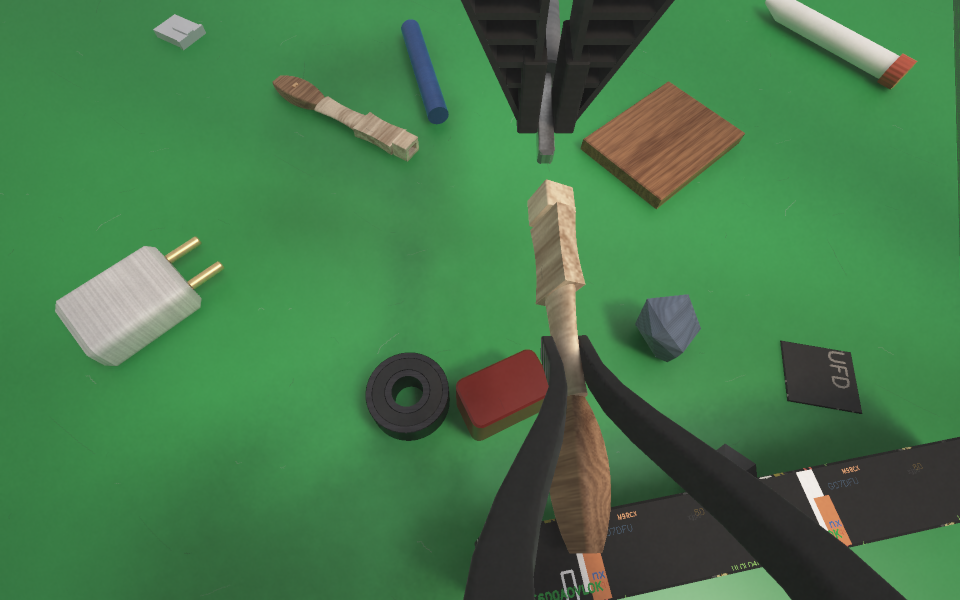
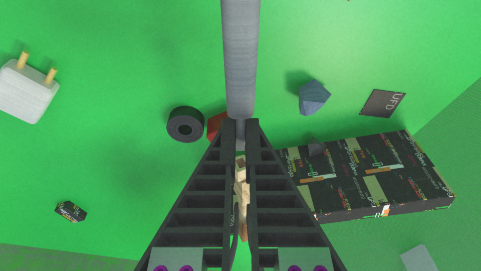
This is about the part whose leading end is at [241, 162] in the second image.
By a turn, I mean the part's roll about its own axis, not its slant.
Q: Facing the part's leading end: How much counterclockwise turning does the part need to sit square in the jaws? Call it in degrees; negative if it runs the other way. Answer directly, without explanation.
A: -25
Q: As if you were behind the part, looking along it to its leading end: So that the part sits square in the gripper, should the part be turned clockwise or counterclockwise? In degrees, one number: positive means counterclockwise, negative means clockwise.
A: 25
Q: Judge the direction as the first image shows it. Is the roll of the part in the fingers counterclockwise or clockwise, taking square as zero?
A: Clockwise
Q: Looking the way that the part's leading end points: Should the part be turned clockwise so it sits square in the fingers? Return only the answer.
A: No
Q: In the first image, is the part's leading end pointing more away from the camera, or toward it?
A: Away
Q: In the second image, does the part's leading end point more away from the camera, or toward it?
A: Toward
